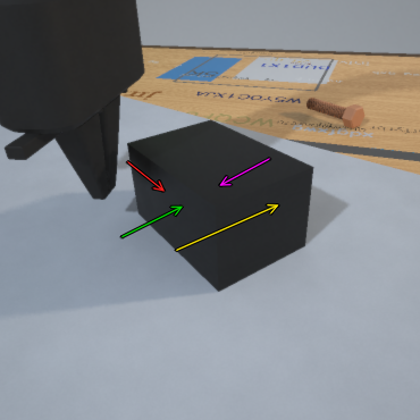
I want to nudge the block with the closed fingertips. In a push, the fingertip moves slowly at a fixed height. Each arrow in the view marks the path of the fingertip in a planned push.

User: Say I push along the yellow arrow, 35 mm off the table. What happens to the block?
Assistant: It slides, and turns counterclockwise by about 40° (seen from above).
